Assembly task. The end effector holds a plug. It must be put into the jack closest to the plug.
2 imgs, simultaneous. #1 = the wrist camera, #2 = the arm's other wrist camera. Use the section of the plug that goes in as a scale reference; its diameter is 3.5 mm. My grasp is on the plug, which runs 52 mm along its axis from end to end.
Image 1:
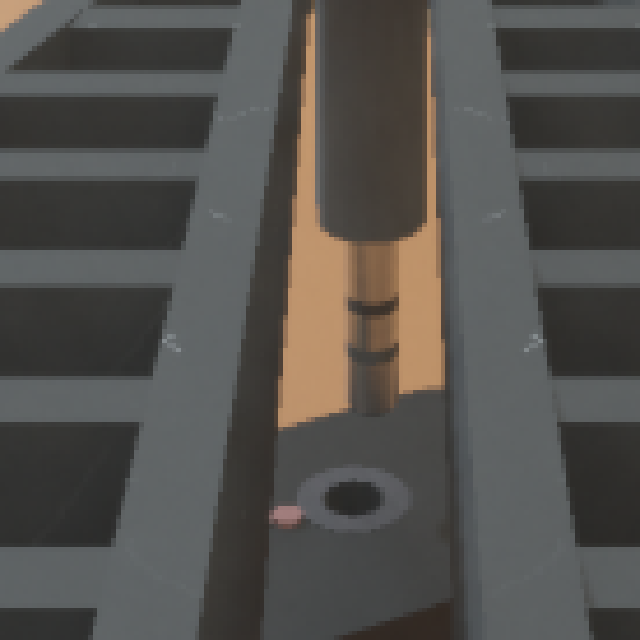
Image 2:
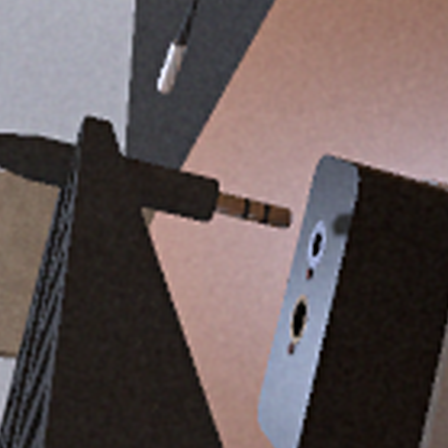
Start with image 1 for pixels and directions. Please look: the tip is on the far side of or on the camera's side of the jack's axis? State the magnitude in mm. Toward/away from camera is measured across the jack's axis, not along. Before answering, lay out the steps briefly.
Image 1: tip at (372, 406), jack at (353, 499)
Image 2: tip at (289, 219), jack at (317, 244)
Let g be the gap along the axis, d the offset away from image 1's camera, and s the offset to the right in image 1
s ≈ 1.3 mm
In image 1 it looks 5.8 mm out along the axis: 0.85 g + 0.52 d = 5.8
In image 2 it looks -2.7 mm across the axis (down is positive): -0.56 d - 0.83 s = -2.7
Solving: g = 5.1 mm, d = 2.9 mm
Final answer: 2.9 mm to the far side

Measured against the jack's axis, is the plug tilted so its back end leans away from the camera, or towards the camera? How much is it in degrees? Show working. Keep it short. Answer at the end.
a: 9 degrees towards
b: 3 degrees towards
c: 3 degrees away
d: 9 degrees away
Tip at (372, 406)
20 mm back along its center line: (371, 133)
If it were straight, that would be at (371, 127)
The difference has a component of 5.9 px towards the camera
At about 6.12 px/mm, that's 5.9 / 6.12 = 1.0 mm
Its back end leans asin(1.0 / 20) = 3° that way, so its tip points away from the camera
Final answer: b

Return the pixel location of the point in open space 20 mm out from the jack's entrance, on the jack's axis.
(352, 217)

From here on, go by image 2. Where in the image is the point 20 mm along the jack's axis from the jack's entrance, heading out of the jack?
(204, 213)

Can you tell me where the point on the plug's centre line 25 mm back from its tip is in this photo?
(149, 185)

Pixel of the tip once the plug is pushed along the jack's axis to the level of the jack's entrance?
(317, 227)

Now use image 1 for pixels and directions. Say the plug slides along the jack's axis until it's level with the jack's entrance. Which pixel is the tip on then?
(372, 474)
